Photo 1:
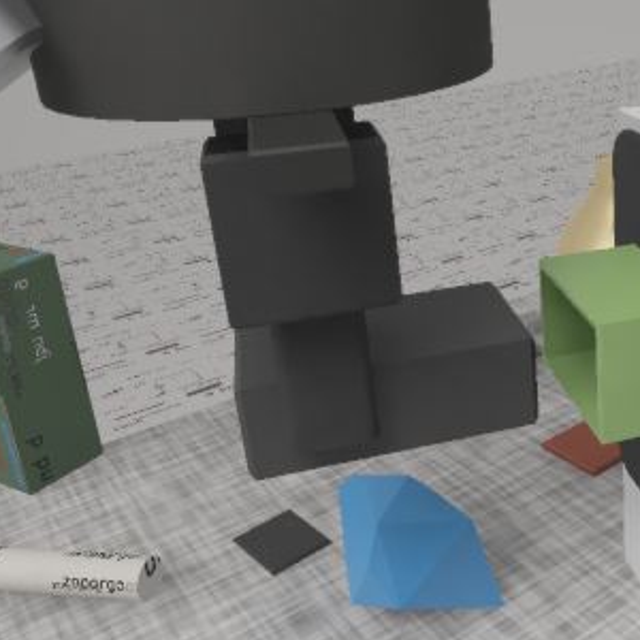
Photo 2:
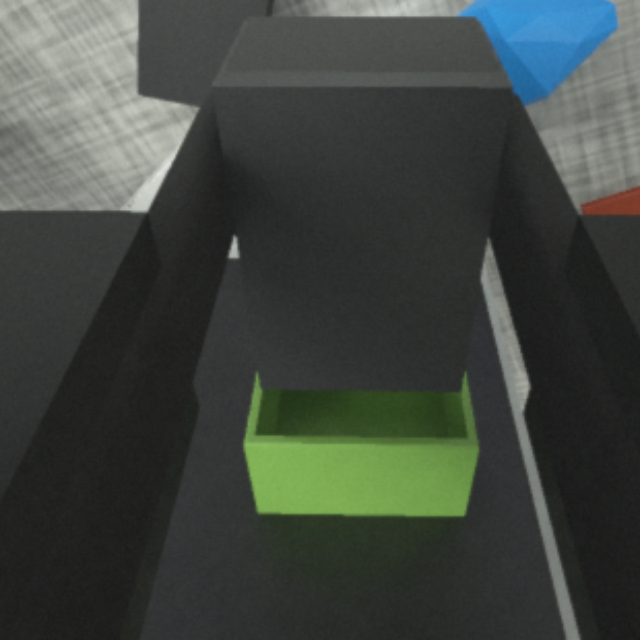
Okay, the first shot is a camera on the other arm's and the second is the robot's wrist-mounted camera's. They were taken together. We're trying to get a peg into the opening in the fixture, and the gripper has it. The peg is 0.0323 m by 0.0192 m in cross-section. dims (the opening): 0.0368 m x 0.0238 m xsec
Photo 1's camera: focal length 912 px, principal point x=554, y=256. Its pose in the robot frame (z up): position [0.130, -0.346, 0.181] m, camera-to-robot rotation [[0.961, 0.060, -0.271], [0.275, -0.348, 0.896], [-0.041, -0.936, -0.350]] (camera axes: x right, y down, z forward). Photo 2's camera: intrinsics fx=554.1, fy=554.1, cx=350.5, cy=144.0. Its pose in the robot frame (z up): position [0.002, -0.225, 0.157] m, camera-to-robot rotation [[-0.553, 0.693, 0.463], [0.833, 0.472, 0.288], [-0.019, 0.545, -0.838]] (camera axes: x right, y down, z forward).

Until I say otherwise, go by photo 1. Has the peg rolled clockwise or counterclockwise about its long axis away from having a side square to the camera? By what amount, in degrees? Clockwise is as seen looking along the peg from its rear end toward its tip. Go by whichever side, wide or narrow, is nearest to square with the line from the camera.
26.8° clockwise
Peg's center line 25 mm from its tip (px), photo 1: x=401, y=368
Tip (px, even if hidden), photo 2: x=360, y=344
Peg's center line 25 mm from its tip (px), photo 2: x=361, y=238
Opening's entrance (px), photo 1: x=567, y=345
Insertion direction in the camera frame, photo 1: [0.95, -0.15, 0.28]

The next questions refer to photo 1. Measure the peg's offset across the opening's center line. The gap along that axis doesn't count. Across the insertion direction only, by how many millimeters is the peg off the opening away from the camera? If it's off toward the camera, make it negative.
-0.9 mm

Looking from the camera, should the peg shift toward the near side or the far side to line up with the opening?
Far side
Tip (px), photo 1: x=516, y=347
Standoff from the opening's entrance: 11.5 mm
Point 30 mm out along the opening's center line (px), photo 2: x=361, y=261
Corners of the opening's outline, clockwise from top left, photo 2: x=273, y=323, x=450, y=325, x=468, y=438, x=254, y=435
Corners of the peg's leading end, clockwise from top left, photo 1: x=496, y=287, x=534, y=340, x=538, y=414, x=501, y=353
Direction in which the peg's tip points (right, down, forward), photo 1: [0.95, -0.14, 0.28]
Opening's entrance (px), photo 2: x=361, y=375
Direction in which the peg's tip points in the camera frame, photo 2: [0.01, 0.84, 0.54]
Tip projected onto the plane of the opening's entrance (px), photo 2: x=360, y=384
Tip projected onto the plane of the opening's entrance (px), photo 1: x=567, y=338
